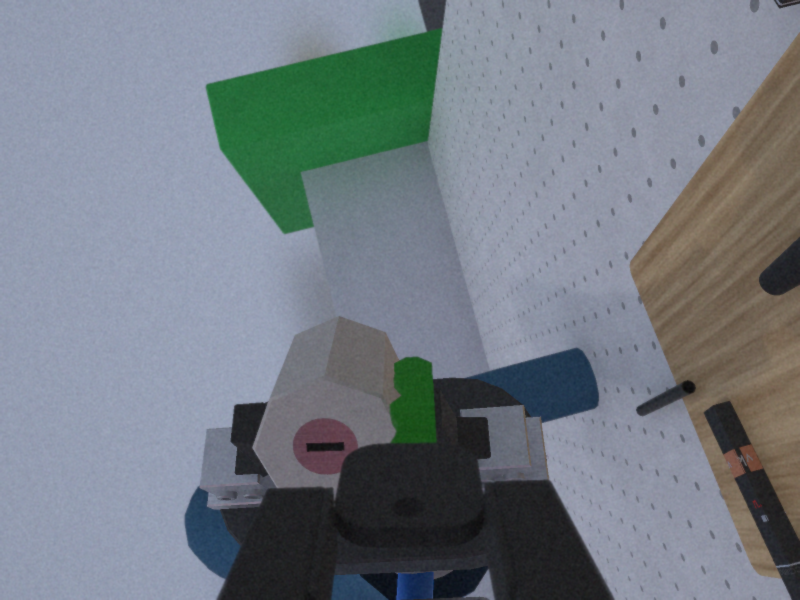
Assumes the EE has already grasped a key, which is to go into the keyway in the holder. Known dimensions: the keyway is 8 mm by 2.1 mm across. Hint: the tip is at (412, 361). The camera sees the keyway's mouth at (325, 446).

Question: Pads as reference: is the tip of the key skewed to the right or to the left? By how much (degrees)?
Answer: Right, 2°
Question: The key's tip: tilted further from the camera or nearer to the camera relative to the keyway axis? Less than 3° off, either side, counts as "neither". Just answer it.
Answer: neither
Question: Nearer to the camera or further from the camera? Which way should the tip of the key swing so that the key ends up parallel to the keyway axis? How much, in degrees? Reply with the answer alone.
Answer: Nearer, 1°
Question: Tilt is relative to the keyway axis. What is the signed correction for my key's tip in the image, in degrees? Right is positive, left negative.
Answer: -2°
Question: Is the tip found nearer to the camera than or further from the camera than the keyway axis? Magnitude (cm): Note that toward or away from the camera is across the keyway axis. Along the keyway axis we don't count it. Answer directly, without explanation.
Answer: Nearer, 2.2 cm
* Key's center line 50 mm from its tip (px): (409, 525)
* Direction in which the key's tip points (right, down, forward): [0.02, -0.32, 0.95]
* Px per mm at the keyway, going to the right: 4.8
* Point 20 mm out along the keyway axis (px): (313, 507)
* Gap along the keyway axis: 0.1 cm
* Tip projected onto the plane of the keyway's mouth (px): (412, 359)
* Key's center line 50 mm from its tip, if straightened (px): (421, 530)
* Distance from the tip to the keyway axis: 2.7 cm
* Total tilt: 2°
